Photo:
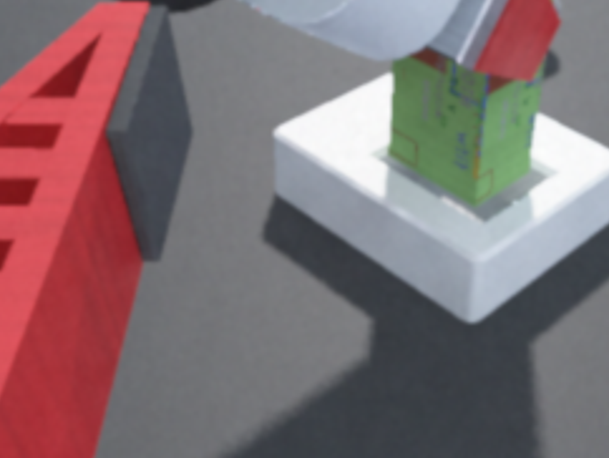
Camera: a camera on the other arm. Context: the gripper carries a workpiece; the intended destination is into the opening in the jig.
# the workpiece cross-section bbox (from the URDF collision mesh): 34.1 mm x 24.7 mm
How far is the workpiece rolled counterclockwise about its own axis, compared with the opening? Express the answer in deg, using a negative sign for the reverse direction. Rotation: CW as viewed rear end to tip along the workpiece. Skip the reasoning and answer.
0.0
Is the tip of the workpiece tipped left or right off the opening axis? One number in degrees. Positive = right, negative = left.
0.0
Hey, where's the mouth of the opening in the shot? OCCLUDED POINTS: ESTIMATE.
(464, 163)
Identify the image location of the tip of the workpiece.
(458, 164)
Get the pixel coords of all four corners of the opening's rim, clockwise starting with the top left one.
(376, 154), (448, 115), (552, 172), (482, 218)
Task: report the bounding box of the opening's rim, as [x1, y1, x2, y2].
[376, 115, 552, 218]
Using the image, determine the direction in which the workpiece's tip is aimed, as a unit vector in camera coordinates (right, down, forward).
[-0.07, 0.83, 0.55]
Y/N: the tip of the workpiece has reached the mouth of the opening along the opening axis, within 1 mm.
yes
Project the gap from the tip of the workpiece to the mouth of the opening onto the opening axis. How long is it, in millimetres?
0.1 mm
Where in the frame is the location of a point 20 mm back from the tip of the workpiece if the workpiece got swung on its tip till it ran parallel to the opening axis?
(463, 106)
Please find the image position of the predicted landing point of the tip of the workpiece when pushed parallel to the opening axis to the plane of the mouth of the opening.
(458, 164)
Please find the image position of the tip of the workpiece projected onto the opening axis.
(464, 162)
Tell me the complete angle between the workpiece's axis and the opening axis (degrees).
0.0
